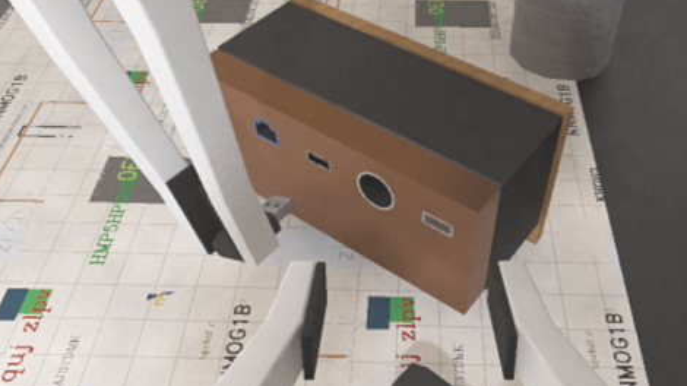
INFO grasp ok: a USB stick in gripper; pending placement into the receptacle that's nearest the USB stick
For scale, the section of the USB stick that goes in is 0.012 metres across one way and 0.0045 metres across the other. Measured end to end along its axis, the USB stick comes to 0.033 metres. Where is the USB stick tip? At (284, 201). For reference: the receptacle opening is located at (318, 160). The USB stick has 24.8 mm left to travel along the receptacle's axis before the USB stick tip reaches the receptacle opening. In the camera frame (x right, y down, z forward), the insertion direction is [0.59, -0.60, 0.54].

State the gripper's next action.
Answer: Tilt the USB stick's tail end 2.2° away from the viewer, pivoting on its leading end. Twist it 24.7° clockwise, as seen from its tail end. Shift the USB stick 3 mm toward the top of the picture and 1 mm away from the viewer. Then push it straight in.
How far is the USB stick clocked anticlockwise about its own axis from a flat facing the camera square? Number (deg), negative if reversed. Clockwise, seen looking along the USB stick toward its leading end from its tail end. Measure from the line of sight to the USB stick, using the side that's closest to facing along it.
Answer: -29.1
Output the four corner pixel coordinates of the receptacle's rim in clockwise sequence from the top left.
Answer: (307, 150), (329, 162), (330, 170), (308, 159)
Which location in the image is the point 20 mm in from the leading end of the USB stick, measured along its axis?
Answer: (249, 231)
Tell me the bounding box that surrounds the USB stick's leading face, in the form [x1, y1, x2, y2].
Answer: [272, 195, 296, 207]
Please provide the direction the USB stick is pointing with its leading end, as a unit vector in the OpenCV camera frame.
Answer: [0.57, -0.59, 0.57]
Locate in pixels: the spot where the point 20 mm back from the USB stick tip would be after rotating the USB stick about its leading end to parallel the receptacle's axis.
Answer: (248, 231)
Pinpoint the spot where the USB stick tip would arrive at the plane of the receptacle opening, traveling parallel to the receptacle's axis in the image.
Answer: (324, 166)
